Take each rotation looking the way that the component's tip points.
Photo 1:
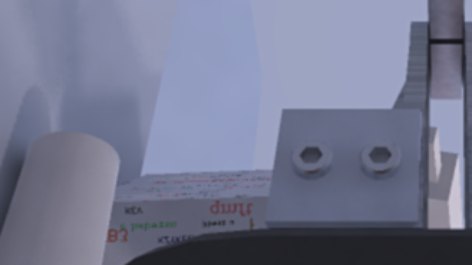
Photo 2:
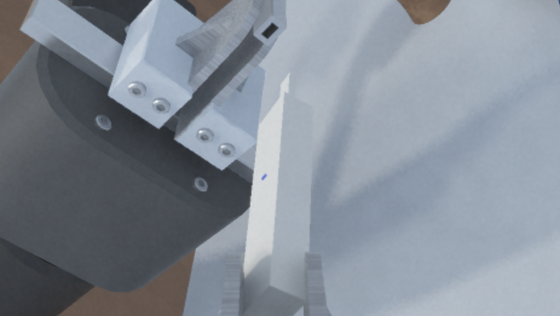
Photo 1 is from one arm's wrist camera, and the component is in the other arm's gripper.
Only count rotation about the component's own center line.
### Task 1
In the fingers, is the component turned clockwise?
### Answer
Yes
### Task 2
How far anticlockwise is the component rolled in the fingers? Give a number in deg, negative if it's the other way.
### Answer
-31.2
